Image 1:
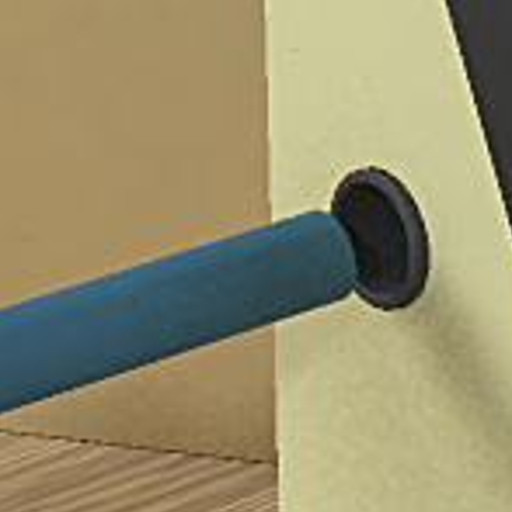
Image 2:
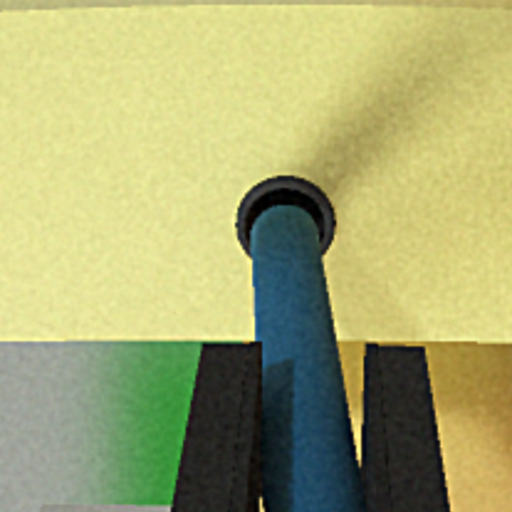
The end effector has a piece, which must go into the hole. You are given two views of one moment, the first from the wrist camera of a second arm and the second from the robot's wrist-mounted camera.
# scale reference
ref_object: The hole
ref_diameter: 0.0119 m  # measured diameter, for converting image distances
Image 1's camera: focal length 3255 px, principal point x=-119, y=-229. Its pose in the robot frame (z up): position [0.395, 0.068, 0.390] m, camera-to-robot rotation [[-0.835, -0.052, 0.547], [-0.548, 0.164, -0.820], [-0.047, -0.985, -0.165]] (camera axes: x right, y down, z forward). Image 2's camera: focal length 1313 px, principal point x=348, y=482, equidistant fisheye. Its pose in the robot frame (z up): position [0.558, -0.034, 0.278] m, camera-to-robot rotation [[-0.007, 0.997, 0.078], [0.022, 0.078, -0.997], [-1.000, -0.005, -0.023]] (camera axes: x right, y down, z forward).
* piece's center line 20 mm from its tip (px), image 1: x=167, y=306
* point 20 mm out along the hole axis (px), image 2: x=281, y=276
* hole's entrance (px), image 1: x=371, y=240
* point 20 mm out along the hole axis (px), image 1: x=214, y=278
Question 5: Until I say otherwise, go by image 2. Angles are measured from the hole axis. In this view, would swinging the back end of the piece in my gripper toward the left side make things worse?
No
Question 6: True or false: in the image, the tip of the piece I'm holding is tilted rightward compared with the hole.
False
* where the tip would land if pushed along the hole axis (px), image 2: x=285, y=221
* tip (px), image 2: x=284, y=236
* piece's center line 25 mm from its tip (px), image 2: x=291, y=304
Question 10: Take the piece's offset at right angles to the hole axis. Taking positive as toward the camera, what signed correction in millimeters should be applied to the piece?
-0.8 mm
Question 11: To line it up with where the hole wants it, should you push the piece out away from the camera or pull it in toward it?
Push out
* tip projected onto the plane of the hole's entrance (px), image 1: x=376, y=242
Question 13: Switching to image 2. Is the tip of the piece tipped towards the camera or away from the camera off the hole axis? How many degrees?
0°
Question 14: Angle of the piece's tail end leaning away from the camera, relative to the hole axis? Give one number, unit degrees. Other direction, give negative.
0
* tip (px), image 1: x=326, y=255
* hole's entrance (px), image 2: x=285, y=226
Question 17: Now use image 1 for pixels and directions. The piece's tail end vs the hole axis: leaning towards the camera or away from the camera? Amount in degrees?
1° away
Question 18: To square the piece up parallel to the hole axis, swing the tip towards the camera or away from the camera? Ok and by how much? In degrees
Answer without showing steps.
1° away
